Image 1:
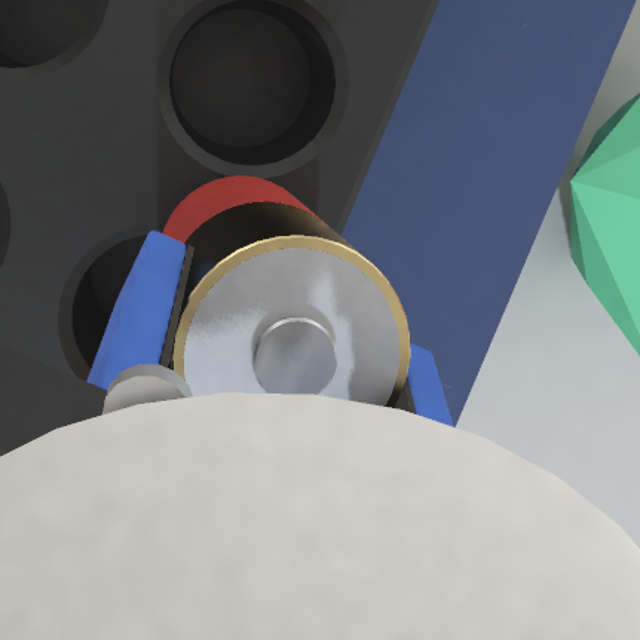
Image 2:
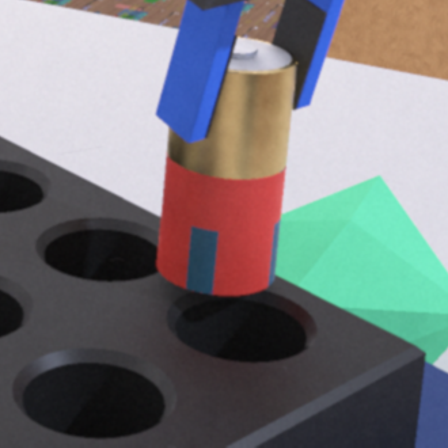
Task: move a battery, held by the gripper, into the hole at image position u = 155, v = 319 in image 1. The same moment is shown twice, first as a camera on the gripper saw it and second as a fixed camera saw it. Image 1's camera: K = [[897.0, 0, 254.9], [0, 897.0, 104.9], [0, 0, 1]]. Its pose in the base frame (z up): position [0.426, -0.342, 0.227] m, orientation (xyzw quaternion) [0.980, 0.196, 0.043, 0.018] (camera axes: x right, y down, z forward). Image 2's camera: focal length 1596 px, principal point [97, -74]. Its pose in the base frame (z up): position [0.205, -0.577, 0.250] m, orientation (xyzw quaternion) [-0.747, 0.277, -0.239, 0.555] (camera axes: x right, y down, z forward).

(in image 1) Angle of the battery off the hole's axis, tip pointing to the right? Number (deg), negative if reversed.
-3
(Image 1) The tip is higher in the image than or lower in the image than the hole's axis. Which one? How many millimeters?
Higher, 11.1 mm
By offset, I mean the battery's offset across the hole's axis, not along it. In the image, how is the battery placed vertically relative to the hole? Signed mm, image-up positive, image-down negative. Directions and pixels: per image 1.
+11.1 mm
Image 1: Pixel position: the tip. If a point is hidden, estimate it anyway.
[239, 255]
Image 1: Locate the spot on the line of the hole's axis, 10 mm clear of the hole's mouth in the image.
[153, 338]
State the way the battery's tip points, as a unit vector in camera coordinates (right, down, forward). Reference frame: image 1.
[-0.13, -0.05, 0.99]
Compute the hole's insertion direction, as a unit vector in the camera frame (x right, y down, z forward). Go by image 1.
[-0.08, -0.05, 1.00]
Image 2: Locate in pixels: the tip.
[215, 270]
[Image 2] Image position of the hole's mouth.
[241, 322]
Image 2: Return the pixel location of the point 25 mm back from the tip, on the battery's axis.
[225, 163]
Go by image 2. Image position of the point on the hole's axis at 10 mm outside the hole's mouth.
[245, 279]
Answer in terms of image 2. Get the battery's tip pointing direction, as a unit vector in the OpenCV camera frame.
[-0.07, 0.97, 0.22]
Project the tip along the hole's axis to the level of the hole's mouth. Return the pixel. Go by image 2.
[214, 282]
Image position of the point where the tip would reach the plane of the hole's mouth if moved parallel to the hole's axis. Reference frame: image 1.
[238, 251]
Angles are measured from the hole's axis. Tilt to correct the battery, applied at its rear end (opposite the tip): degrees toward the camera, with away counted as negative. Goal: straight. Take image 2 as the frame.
3°
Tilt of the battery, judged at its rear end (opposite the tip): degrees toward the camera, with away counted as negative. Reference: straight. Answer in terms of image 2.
-3°
